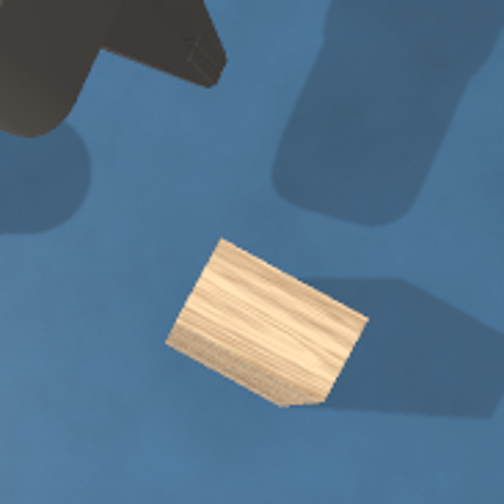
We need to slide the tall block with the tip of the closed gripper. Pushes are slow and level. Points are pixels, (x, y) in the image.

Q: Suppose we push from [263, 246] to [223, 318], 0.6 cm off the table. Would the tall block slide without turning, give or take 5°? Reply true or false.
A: false
